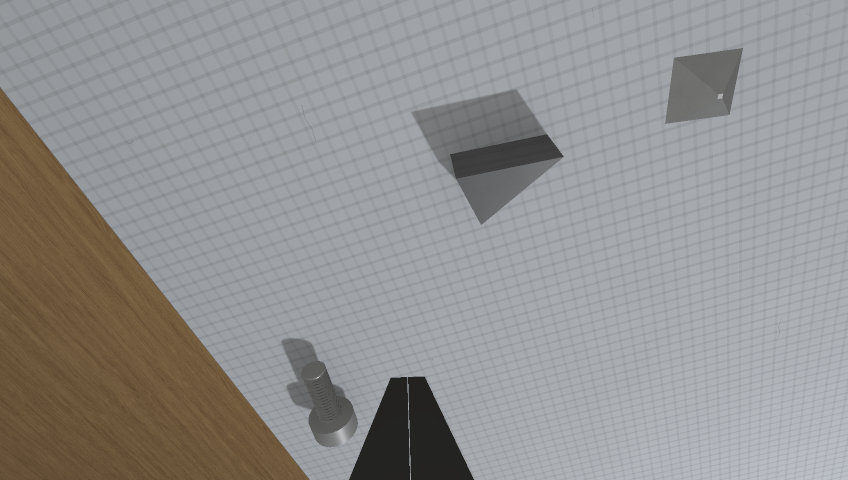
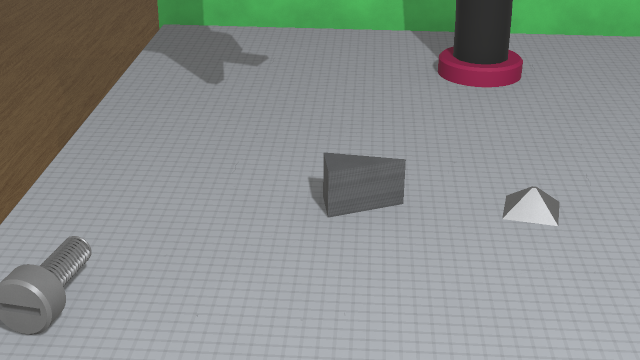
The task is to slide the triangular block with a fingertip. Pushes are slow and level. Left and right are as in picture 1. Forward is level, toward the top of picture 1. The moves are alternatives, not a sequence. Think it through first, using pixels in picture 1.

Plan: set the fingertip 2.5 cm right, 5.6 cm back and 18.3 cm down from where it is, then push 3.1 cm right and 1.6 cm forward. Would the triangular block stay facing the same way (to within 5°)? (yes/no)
Center of mass: (494, 174)
Path: (441, 228) to (490, 205)
Looking along the push, its line passes 1.6 cm right of the center of mass.
Pushing on the right turns it counterclockwise.
Answer: no

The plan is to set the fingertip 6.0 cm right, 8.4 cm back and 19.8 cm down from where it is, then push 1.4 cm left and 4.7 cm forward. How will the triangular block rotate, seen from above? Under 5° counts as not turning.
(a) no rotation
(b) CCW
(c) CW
Center of mass: (494, 174)
Path: (489, 250) to (472, 190)
Looking along the push, its line passes 1.5 cm left of the center of mass.
Pushing on the left turns it clockwise.
Answer: c
